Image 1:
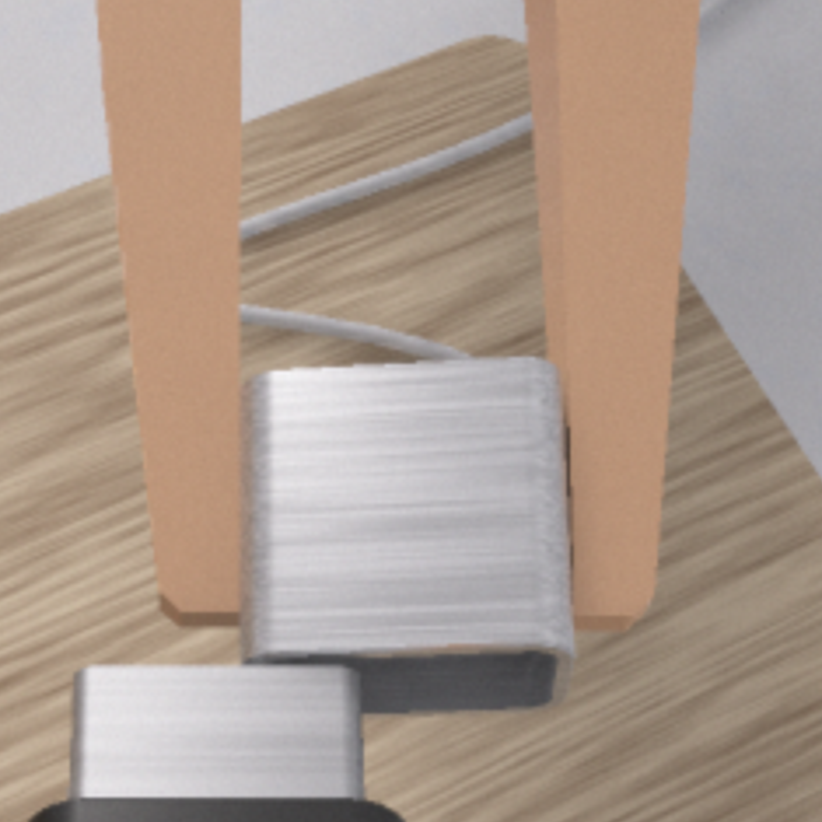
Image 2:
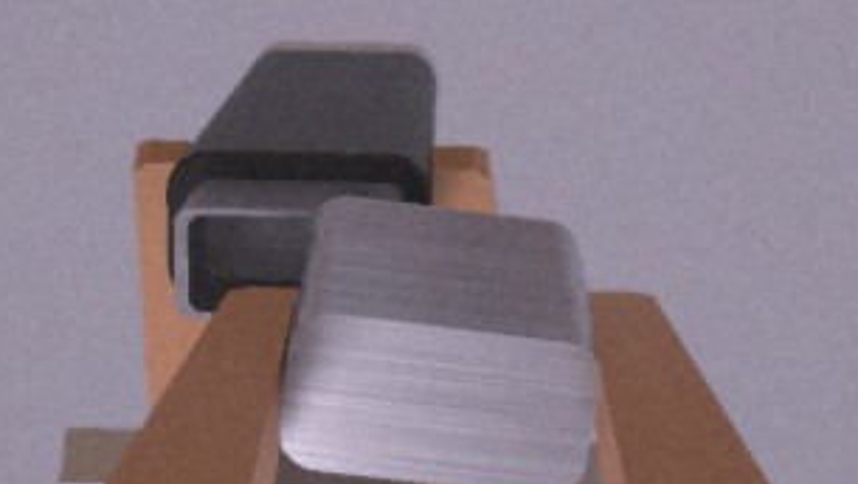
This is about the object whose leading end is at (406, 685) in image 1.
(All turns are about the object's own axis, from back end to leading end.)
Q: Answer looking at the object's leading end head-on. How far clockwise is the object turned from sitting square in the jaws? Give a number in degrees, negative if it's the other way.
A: -7
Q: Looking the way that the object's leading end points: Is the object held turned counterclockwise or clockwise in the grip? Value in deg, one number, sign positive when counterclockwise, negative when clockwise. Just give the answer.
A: -7
